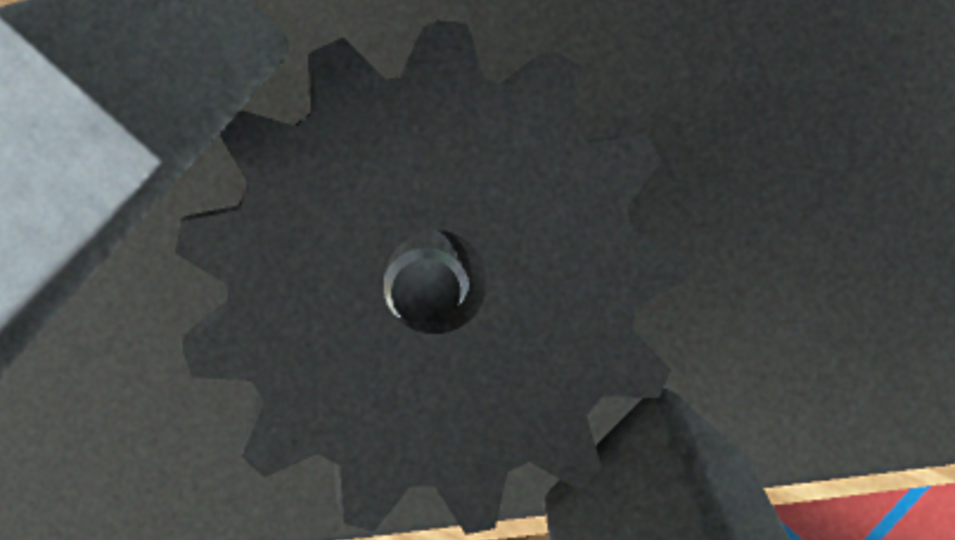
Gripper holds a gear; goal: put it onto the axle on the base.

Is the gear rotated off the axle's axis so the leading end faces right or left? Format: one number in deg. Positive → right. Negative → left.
-4
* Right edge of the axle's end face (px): (460, 293)
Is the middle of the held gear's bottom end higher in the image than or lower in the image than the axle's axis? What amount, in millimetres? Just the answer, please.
Higher, 2 mm
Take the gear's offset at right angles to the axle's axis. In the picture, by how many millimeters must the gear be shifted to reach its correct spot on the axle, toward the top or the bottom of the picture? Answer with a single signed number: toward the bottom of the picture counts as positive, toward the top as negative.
+2 mm
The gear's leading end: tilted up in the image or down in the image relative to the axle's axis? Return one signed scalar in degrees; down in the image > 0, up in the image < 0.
5
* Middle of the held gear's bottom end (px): (422, 273)
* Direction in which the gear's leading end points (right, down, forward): [-0.11, -0.08, 0.99]
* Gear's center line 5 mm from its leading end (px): (429, 278)
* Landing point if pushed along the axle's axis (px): (420, 269)
